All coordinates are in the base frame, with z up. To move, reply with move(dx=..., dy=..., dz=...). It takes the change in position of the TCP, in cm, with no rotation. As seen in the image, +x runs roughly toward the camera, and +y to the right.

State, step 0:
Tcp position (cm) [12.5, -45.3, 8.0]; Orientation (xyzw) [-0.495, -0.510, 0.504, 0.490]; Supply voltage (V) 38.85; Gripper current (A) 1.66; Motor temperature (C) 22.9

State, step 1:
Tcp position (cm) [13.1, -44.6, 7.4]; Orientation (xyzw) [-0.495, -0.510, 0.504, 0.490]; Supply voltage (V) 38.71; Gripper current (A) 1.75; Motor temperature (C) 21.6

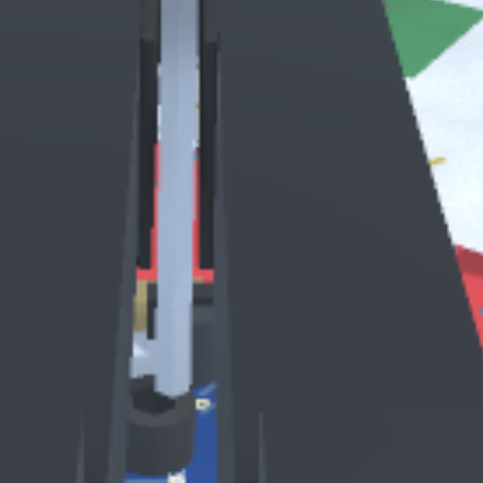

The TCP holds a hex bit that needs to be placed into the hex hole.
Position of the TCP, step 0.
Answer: [12.5, -45.3, 8.0]
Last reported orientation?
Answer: [-0.495, -0.510, 0.504, 0.490]
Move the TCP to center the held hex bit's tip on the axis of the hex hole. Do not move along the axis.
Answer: move(dx=0.2, dy=-0.2, dz=0.0)
